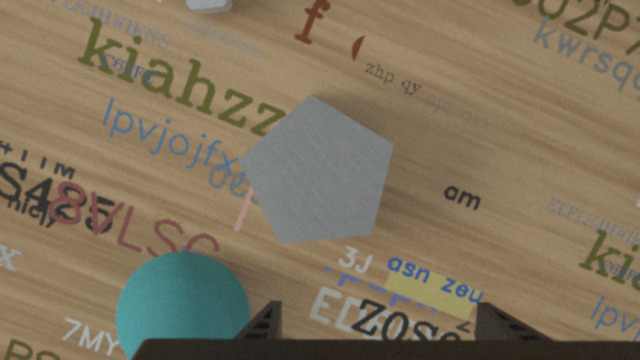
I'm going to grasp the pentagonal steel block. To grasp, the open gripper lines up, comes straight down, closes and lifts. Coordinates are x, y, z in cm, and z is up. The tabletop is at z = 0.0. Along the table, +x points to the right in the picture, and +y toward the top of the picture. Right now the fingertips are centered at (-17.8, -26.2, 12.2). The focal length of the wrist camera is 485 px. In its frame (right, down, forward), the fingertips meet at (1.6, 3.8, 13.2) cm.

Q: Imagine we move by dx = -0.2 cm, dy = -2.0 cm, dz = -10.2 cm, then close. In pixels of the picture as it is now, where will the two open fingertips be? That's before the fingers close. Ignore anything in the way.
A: (290, 258) and (398, 259)

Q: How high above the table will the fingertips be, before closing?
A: 2.0 cm

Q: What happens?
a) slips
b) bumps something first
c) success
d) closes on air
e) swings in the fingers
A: d
